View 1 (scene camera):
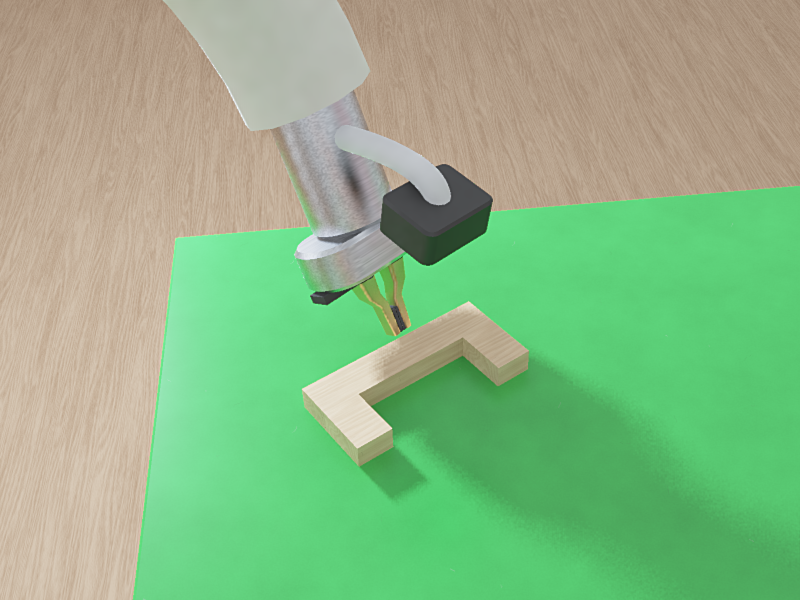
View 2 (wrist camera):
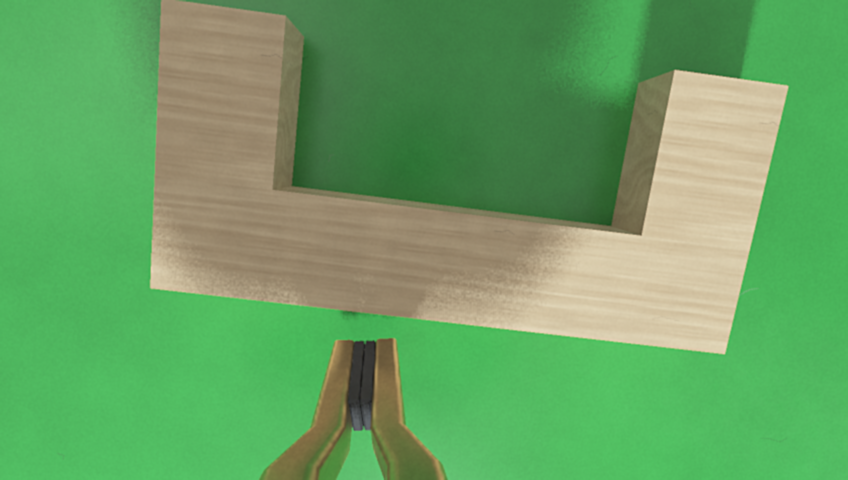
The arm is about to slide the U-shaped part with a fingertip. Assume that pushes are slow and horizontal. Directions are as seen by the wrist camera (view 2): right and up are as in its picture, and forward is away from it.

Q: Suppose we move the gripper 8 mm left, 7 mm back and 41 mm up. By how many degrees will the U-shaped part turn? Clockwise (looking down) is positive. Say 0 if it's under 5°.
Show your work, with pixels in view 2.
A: The push goes from (366, 354) to (326, 171).
In view 2, it goes mostly up.
The center of mass is at (455, 217).
The push's line passes left of the center of mass.
Pushing up, left of the center of mass, turns it clockwise.
Answer: 25
